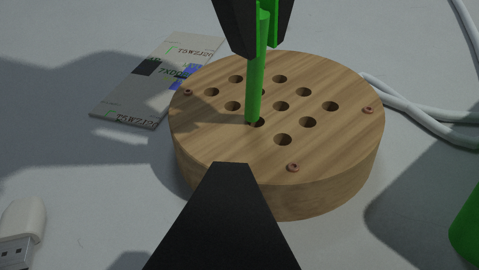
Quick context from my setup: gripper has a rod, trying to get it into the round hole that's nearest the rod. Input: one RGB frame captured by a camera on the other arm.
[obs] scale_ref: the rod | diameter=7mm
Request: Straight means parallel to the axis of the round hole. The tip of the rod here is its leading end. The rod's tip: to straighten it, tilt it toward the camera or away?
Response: Toward, by 10°.

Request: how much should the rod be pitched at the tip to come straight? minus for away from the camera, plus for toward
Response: +10°

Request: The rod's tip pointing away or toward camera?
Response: away

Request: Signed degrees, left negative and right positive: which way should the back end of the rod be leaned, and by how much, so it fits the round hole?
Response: -4°

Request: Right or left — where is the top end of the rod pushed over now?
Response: It is pushed over to the right.

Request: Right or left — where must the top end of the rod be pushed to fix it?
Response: It must be pushed to the left.

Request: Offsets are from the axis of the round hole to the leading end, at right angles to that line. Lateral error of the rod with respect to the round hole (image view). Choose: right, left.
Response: Left
